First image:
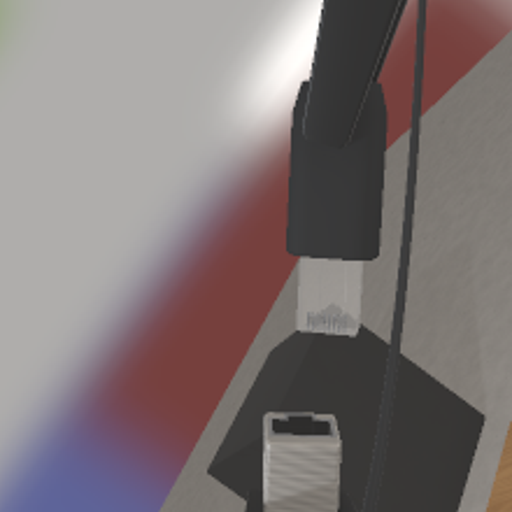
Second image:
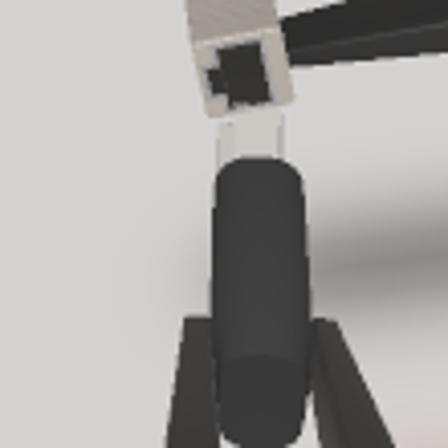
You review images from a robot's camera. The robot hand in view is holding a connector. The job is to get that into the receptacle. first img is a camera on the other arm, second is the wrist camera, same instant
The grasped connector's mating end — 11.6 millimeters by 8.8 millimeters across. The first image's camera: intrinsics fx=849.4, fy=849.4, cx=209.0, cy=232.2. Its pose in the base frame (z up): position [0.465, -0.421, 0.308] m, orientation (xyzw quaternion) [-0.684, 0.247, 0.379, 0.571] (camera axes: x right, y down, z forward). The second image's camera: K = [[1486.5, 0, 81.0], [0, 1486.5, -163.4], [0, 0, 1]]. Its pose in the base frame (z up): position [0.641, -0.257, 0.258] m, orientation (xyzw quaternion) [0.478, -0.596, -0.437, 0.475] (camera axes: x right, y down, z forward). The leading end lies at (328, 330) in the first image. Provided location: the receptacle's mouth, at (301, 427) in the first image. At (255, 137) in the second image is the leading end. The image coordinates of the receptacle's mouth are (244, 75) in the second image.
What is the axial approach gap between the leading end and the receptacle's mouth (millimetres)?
21.1
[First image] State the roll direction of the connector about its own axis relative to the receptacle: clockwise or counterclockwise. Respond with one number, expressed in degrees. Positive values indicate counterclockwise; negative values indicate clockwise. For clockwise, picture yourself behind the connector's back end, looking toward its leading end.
-12.9
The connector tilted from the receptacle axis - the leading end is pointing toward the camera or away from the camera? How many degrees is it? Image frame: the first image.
5.9° toward
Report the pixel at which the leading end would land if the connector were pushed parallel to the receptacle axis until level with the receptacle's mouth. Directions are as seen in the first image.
(323, 428)
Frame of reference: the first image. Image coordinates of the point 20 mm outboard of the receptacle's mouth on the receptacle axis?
(305, 334)
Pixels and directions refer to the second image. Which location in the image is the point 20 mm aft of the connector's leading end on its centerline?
(257, 233)
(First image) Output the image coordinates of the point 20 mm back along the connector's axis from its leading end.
(333, 229)
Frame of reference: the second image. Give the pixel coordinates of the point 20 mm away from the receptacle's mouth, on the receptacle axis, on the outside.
(259, 157)
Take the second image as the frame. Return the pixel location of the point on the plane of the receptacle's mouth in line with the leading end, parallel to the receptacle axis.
(239, 52)
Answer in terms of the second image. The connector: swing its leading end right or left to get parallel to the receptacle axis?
Left
